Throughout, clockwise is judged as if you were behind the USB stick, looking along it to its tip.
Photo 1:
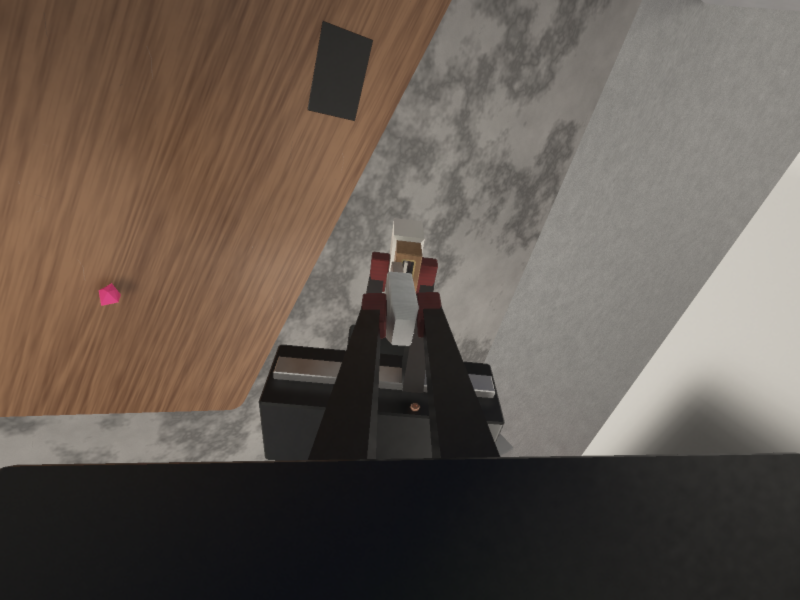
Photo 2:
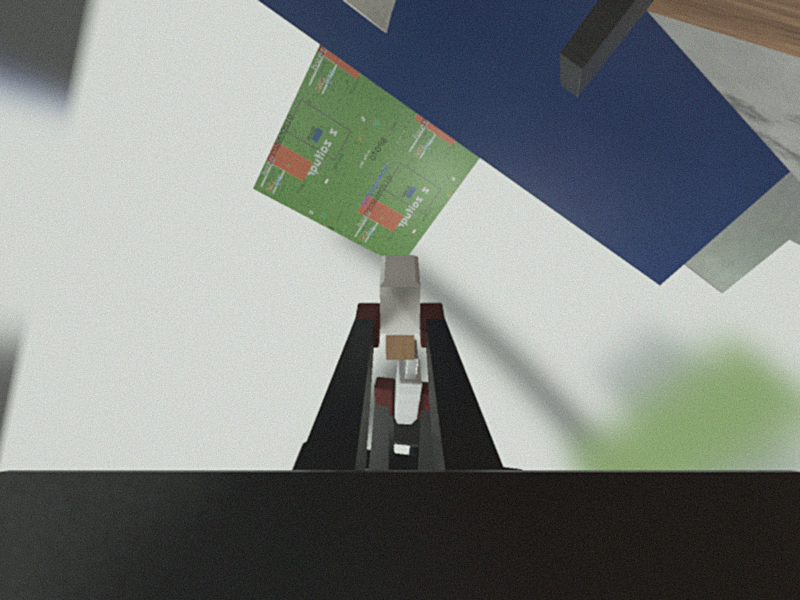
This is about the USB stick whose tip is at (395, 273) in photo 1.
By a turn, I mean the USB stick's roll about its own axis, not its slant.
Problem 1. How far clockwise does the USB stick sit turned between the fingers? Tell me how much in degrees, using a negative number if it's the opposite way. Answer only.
9
